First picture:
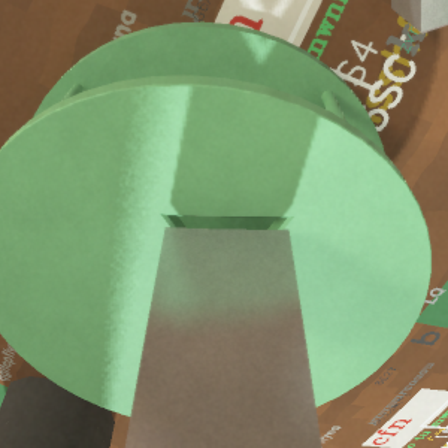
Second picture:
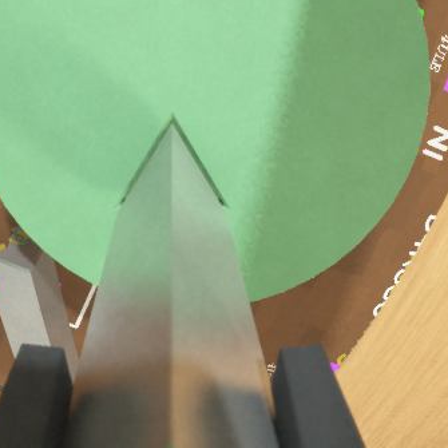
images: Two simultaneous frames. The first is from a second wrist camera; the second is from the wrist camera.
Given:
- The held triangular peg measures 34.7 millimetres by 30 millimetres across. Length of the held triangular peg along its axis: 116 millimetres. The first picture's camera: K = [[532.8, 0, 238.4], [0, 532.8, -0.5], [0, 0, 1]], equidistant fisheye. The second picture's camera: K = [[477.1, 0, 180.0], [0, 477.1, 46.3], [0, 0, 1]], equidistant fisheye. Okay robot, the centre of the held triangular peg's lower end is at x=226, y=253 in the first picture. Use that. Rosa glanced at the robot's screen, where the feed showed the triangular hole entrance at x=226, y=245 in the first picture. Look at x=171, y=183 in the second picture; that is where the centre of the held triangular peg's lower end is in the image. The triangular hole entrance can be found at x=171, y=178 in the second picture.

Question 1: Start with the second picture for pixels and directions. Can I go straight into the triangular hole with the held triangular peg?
Yes. It's lined up and straight, so guide it straight in.
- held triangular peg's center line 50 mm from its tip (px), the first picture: x=224, y=389
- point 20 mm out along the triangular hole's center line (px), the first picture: x=226, y=290
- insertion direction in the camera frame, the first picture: [-0.01, -0.21, 0.98]
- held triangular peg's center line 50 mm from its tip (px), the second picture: x=171, y=264
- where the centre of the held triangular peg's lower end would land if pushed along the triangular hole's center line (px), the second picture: x=171, y=178
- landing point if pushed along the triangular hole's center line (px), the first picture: x=226, y=245
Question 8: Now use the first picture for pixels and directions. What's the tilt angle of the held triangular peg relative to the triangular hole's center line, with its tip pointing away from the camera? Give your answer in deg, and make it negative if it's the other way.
0.0
